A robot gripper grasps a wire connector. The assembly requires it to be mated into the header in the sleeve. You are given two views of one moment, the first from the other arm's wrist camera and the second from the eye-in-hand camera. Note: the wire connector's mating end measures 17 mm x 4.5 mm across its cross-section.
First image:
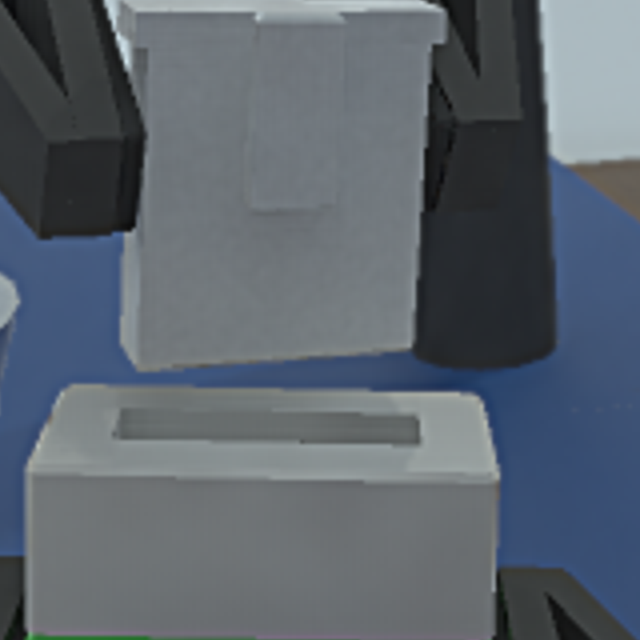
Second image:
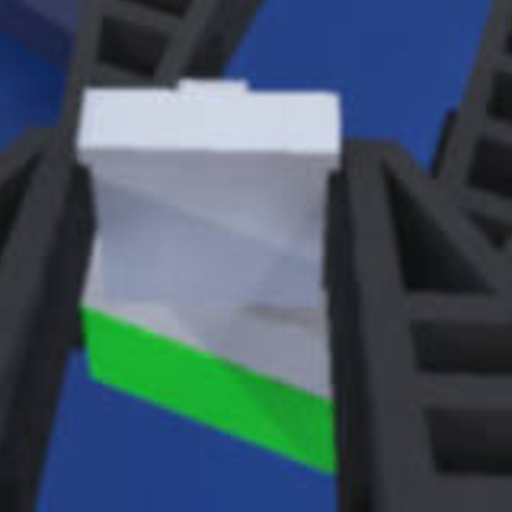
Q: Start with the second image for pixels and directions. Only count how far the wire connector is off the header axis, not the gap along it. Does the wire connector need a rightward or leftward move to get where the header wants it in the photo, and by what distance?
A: Rightward, 2 mm
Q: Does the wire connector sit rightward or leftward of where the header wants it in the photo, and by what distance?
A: Leftward, 2 mm
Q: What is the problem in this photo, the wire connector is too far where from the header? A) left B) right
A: A
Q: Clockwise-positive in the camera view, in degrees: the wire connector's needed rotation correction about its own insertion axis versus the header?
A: 20°
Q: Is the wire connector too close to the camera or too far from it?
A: Too close
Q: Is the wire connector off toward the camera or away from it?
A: toward
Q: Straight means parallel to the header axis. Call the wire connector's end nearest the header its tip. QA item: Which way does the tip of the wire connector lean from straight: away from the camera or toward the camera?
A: The tip leans 2° toward the camera.
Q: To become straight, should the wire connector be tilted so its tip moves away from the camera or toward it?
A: It should be tilted so its tip moves away from the camera.
